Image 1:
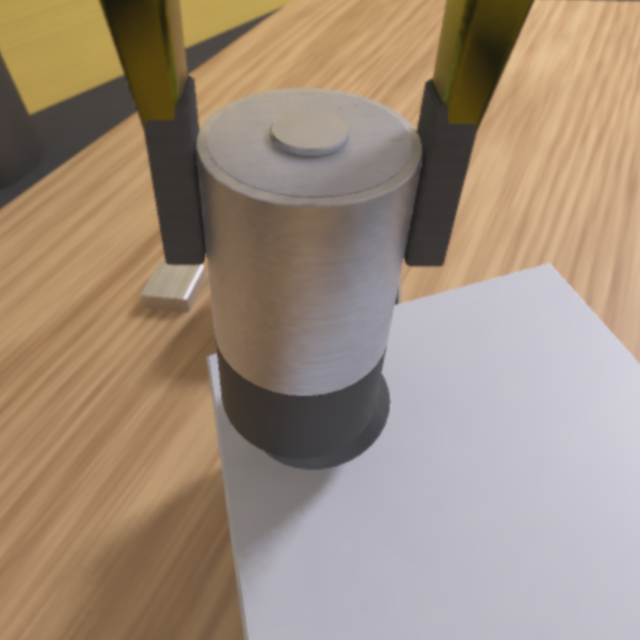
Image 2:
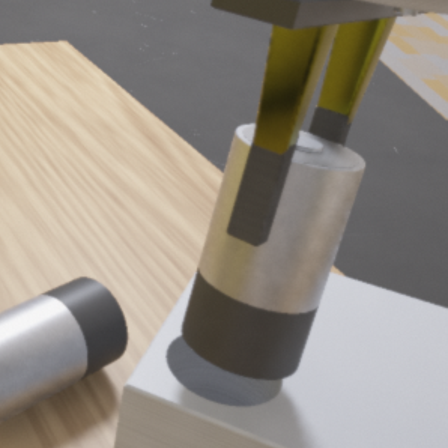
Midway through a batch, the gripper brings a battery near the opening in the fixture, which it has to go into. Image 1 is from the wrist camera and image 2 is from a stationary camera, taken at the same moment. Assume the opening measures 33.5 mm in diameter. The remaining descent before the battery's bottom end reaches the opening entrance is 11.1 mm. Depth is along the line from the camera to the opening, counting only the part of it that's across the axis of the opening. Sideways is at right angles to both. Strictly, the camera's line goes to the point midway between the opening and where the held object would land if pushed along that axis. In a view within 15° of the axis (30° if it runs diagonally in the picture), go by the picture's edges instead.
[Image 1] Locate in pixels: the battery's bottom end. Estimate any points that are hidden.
(298, 386)
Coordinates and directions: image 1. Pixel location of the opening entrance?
(316, 399)
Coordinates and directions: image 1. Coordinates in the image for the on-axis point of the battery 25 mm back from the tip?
(302, 305)
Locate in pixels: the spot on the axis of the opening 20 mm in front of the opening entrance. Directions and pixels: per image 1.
(305, 343)
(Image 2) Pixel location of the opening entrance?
(223, 366)
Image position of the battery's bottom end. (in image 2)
(238, 346)
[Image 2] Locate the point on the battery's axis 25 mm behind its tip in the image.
(262, 267)
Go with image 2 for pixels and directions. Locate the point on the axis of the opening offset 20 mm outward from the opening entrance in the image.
(236, 310)
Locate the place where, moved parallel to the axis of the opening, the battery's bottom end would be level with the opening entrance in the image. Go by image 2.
(231, 376)
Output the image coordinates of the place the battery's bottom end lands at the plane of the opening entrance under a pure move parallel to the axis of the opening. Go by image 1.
(305, 415)
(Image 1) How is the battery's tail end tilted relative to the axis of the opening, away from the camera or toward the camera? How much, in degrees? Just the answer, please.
toward, 2 deg
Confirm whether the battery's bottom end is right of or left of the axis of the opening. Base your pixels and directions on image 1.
left
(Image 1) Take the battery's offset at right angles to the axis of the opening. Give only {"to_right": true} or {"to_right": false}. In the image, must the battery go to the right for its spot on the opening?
{"to_right": true}
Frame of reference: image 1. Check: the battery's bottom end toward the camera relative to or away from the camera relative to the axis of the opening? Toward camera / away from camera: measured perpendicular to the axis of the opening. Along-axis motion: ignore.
toward
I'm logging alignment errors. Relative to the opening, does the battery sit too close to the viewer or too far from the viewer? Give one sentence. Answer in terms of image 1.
It sits too close to the viewer.
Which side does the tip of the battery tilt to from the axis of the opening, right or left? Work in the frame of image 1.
left
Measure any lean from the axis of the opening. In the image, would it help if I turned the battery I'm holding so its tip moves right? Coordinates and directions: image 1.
Yes
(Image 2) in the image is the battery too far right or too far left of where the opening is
too far right
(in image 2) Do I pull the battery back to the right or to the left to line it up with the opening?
left
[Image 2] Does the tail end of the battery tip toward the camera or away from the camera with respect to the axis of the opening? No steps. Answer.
away
